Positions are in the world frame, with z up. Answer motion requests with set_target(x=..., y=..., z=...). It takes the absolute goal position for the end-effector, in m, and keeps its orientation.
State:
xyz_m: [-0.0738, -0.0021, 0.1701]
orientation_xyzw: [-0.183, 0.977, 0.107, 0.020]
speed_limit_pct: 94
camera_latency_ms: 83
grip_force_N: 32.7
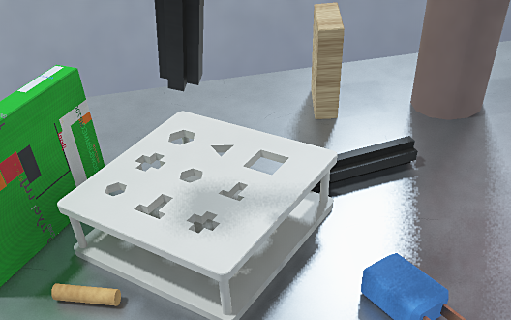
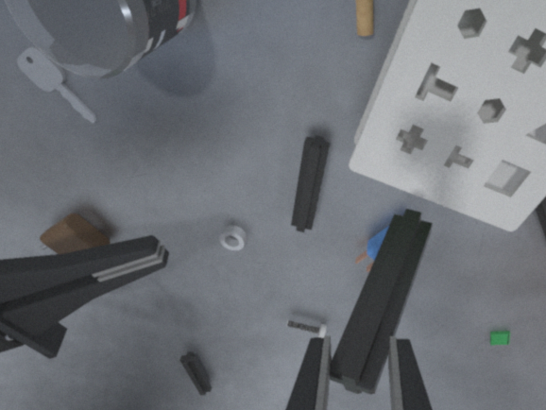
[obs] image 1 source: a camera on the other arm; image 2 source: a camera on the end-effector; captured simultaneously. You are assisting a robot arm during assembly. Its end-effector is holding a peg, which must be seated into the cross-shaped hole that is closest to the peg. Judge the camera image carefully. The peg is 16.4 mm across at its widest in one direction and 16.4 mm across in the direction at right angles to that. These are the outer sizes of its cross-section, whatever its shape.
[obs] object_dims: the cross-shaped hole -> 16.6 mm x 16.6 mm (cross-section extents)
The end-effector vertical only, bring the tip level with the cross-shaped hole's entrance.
set_target(x=-0.0738, y=-0.0021, z=0.0949)
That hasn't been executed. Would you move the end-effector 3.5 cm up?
set_target(x=-0.0738, y=-0.0021, z=0.2051)
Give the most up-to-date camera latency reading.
83 ms
